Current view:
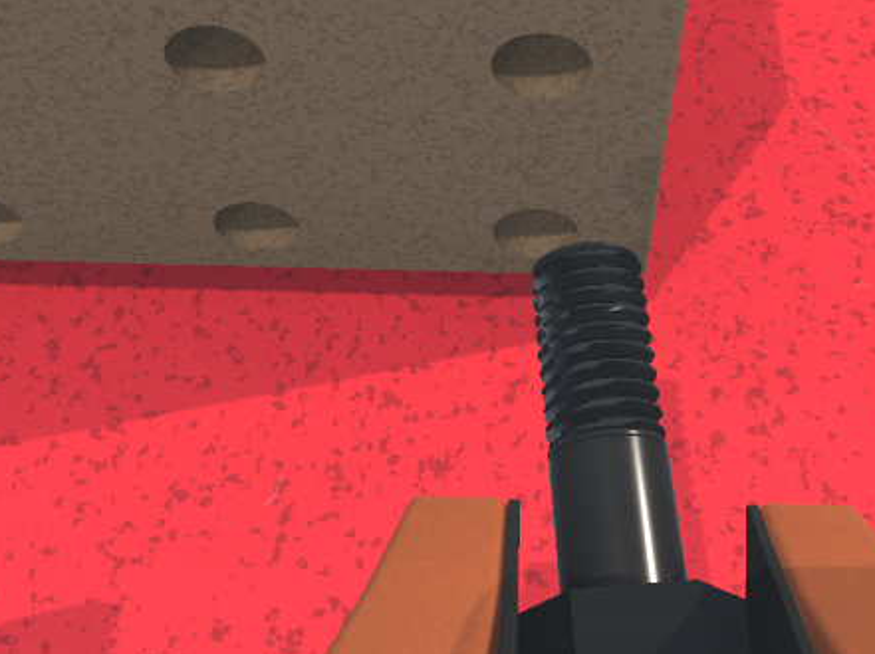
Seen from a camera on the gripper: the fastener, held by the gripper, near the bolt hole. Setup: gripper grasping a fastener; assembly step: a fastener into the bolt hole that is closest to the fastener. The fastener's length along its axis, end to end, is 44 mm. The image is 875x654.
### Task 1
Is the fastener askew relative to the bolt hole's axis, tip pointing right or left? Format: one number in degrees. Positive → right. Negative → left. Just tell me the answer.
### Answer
-5
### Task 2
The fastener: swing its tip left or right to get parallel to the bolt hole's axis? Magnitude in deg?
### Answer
5° right
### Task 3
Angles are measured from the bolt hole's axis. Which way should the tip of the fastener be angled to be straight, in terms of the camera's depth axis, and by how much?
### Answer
Away from the camera, 6°
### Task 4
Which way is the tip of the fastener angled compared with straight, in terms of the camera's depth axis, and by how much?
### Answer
Toward the camera, 6°
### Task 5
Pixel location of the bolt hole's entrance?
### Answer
(541, 66)
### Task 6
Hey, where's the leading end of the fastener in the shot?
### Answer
(585, 264)
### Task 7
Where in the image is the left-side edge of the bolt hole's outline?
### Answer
(491, 66)
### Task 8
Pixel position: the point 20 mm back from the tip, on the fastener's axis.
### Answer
(608, 456)
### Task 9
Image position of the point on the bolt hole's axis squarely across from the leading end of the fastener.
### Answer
(539, 263)
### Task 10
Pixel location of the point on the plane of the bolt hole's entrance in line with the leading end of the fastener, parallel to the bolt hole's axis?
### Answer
(581, 67)
